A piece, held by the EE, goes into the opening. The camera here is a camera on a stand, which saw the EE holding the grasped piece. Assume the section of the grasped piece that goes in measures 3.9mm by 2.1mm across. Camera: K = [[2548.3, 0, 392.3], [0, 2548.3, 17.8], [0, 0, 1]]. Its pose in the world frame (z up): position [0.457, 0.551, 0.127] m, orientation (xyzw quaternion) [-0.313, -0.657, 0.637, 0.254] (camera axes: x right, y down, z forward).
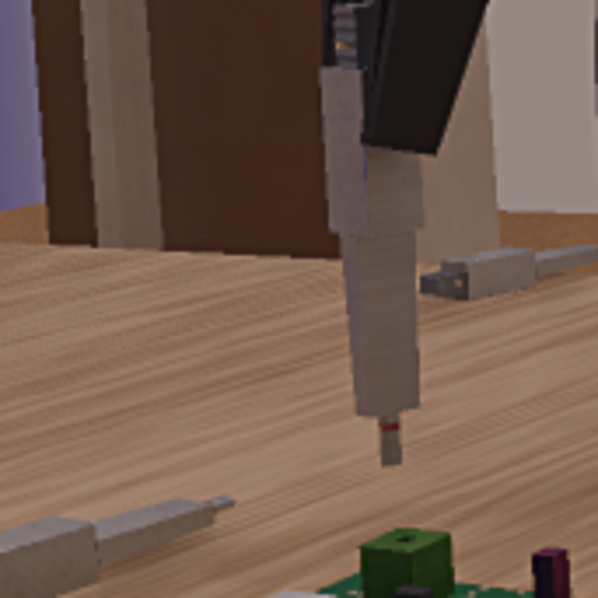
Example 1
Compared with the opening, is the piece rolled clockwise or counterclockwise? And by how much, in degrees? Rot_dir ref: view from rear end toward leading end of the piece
Can't tell exactly from this view: somewhere between 70° clockwise and 1° clockwise. I'd look again from closer, or from another side.

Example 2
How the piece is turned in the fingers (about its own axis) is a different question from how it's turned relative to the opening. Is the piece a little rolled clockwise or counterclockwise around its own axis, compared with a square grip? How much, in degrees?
Unclear from this view: somewhere between 28° clockwise and 40° counterclockwise. A closer look or another angle would help.

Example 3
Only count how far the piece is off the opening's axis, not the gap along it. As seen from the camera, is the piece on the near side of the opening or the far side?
far

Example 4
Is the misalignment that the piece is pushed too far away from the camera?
Yes

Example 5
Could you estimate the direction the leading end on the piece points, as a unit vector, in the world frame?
[0.00, -0.01, -1.00]

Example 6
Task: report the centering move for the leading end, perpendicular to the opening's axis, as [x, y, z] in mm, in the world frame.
[3.9, 5.7, 0.0]

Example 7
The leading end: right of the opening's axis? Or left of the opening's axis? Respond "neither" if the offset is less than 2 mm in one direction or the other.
neither

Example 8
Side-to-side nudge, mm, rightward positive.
1.5 mm
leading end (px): (391, 464)
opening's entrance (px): (405, 539)
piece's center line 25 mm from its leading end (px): (382, 315)
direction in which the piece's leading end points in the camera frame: [0.06, 1.00, 0.06]
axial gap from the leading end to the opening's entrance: 10.8 mm
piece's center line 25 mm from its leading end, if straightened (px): (381, 315)
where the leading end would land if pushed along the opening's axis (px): (395, 529)
